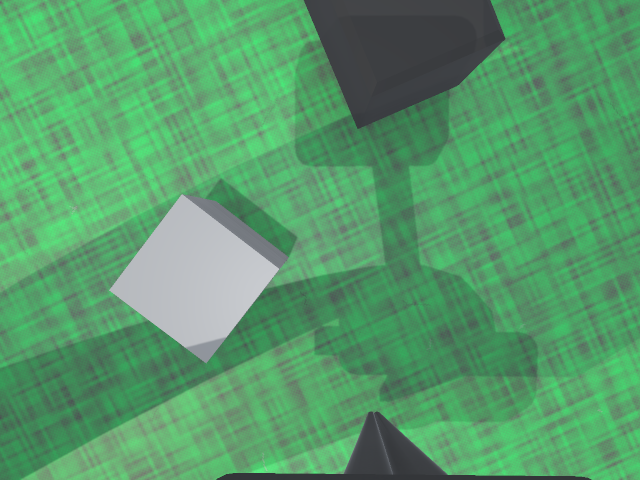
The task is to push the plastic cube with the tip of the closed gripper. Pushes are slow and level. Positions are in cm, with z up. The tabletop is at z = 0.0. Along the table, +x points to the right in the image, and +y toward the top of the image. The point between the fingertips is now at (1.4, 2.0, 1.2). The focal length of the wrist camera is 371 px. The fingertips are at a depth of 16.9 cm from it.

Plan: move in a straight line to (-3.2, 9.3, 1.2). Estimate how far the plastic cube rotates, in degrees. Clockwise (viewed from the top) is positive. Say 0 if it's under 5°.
-27

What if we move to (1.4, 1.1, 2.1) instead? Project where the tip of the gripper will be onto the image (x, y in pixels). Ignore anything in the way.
(376, 450)

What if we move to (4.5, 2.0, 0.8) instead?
(437, 413)

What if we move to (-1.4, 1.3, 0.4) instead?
(311, 425)

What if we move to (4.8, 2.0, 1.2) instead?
(447, 417)
